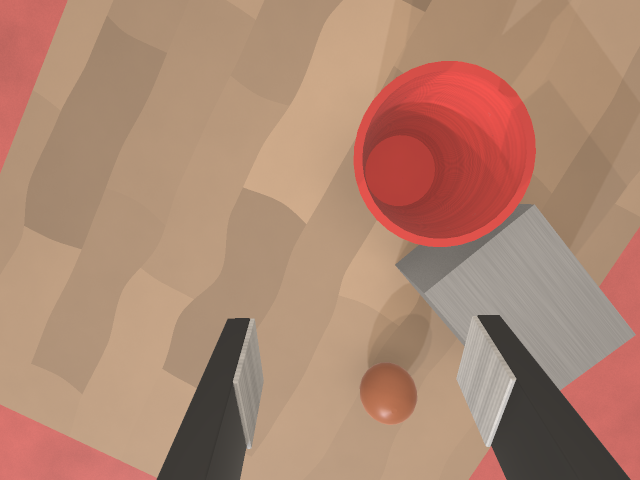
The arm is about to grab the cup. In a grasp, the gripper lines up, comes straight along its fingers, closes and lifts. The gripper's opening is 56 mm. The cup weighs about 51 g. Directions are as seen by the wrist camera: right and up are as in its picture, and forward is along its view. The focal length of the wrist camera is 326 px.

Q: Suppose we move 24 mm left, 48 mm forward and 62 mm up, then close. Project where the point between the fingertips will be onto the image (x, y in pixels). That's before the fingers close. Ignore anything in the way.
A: [290, 164]

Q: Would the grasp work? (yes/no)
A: no
